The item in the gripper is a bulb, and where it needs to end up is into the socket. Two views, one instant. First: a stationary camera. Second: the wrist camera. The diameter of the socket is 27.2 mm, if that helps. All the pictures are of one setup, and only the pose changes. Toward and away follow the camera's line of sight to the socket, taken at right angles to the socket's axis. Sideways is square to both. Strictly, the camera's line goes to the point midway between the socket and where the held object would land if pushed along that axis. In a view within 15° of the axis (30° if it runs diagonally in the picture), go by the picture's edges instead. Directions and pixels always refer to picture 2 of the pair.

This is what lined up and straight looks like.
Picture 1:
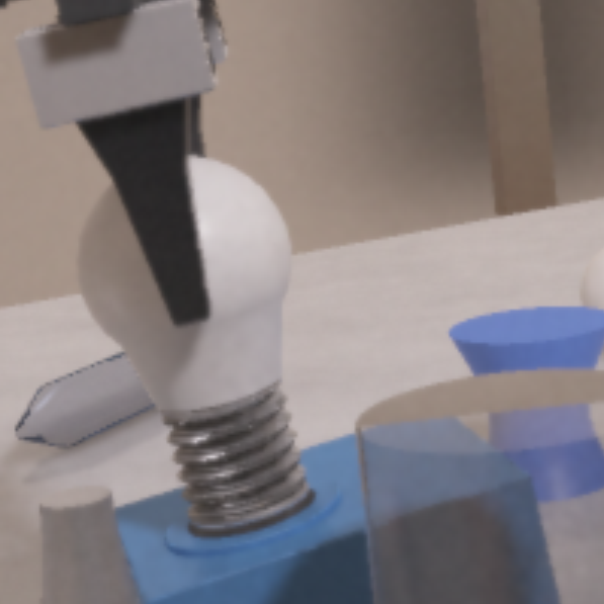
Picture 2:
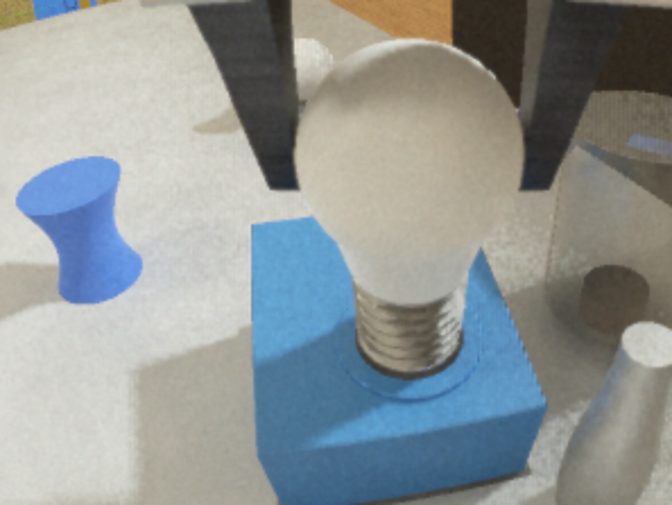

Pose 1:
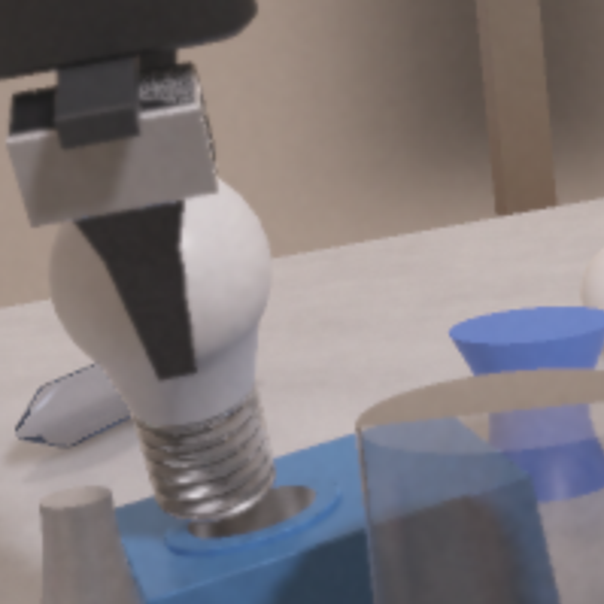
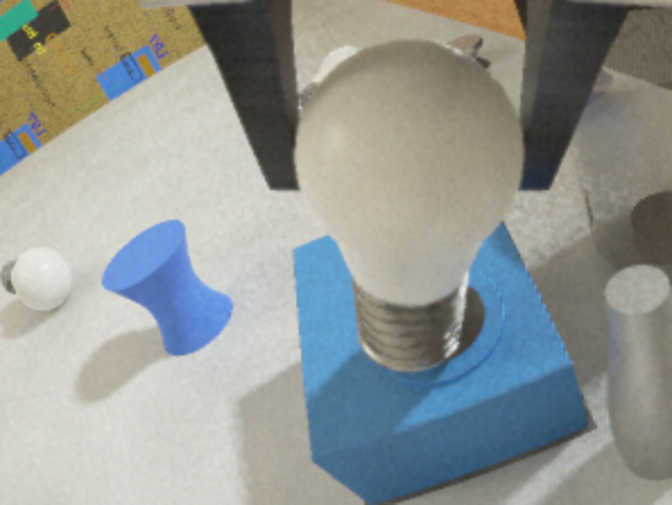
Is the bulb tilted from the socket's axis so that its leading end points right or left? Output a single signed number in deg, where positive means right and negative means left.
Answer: -20
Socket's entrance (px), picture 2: (434, 321)
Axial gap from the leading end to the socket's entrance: 5.7 mm

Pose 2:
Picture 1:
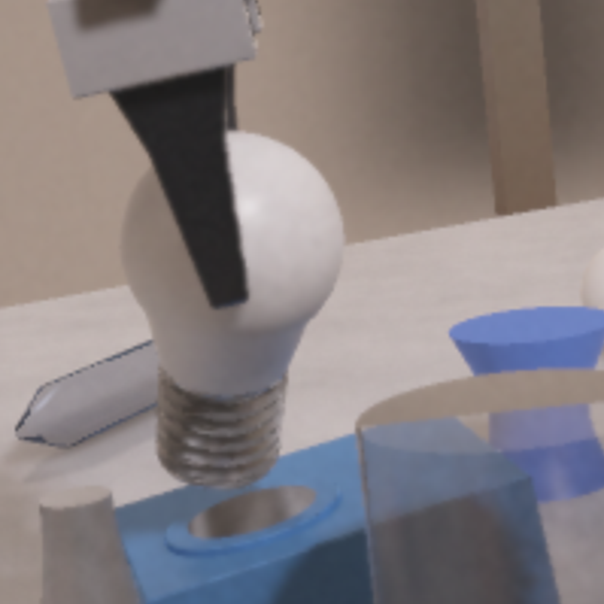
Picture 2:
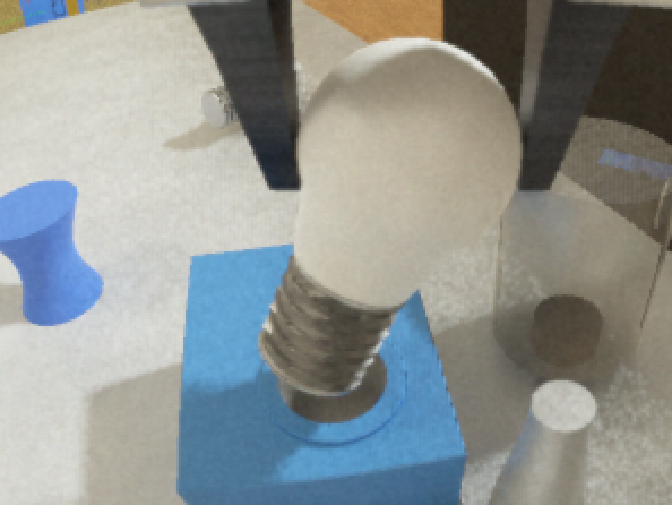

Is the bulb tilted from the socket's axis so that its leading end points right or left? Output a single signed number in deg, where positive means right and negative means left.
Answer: -29
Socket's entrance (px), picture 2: (332, 376)
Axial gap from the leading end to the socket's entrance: 13.2 mm

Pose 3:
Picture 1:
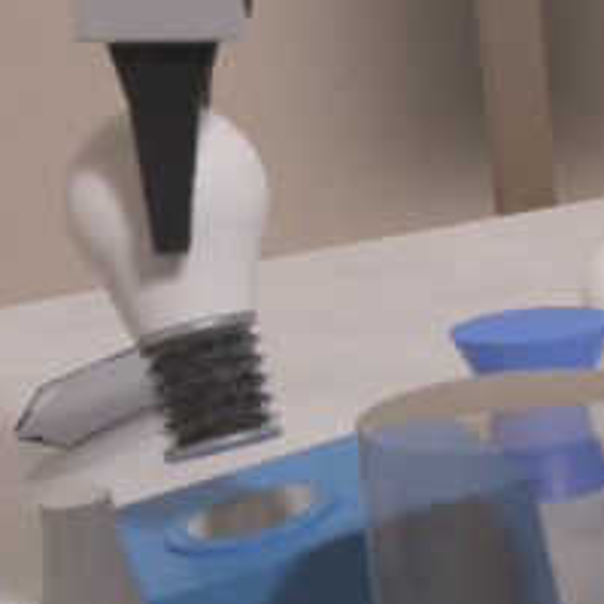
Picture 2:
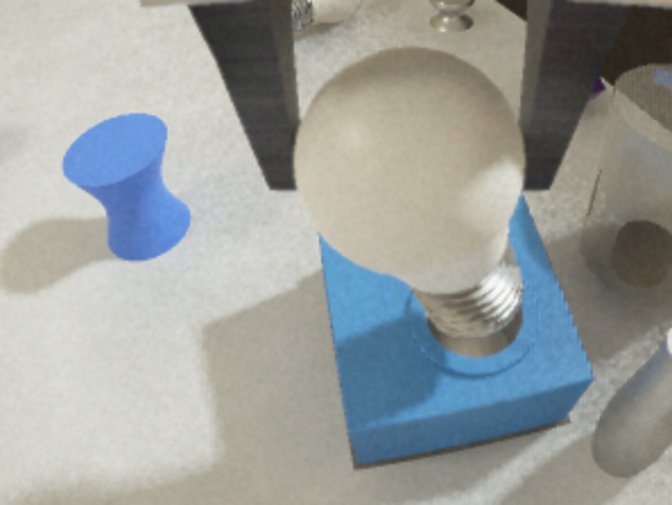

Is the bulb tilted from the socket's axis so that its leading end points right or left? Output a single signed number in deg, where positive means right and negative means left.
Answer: 18
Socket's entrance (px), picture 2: (474, 312)
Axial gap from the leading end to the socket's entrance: 13.9 mm

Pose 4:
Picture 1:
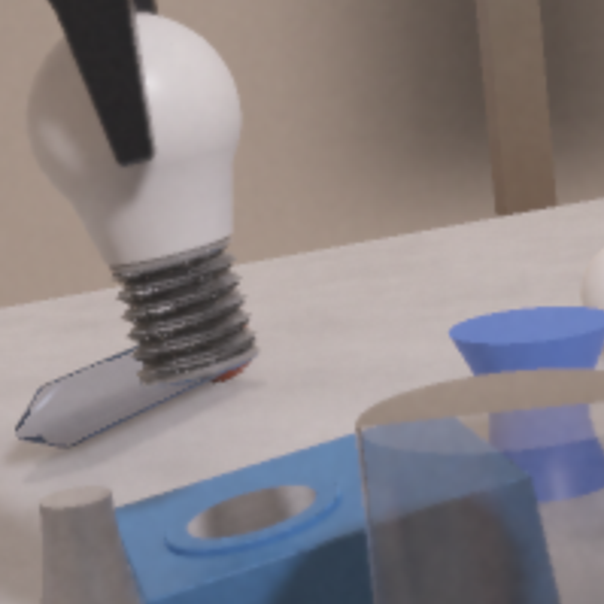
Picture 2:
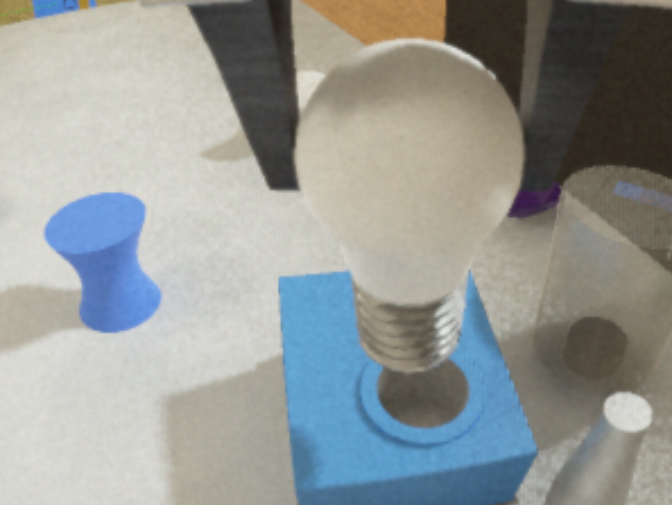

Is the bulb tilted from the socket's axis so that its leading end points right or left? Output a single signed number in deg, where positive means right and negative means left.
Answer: 3
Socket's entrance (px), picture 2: (423, 388)
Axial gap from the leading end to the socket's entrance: 30.6 mm

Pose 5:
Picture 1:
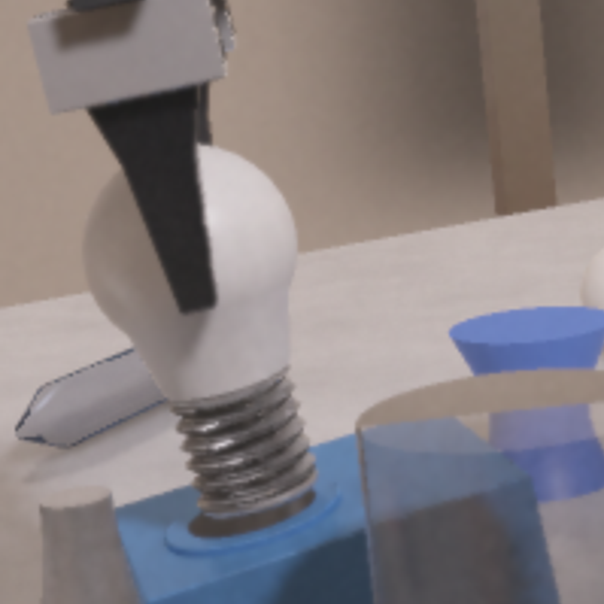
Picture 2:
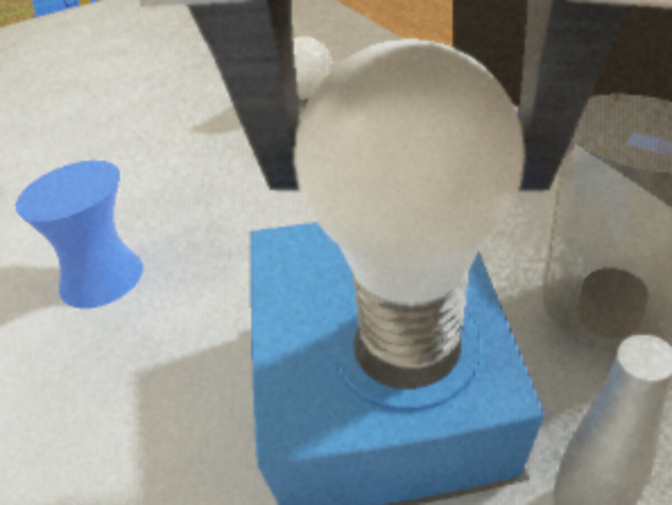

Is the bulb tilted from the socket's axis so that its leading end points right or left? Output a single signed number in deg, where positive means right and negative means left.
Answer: 0
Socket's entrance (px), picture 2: (407, 343)
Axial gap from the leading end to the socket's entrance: 3.2 mm
